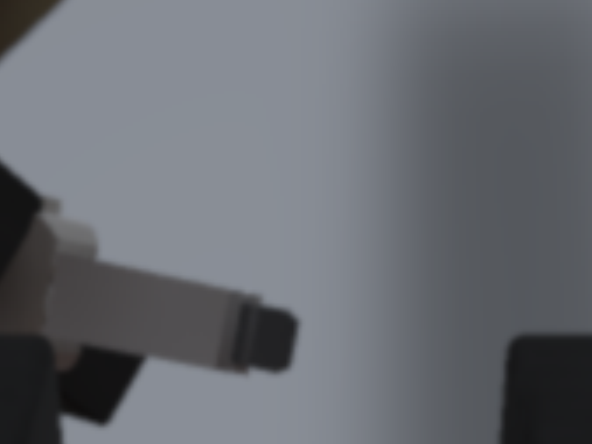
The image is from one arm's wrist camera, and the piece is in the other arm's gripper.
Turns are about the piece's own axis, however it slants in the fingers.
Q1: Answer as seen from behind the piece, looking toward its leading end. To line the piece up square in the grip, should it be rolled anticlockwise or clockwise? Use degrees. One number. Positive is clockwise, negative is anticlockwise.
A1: -24.5

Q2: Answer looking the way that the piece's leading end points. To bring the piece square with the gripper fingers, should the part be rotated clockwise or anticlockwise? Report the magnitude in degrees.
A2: 24.5° anticlockwise

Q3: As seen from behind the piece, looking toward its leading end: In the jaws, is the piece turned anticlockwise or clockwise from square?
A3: clockwise
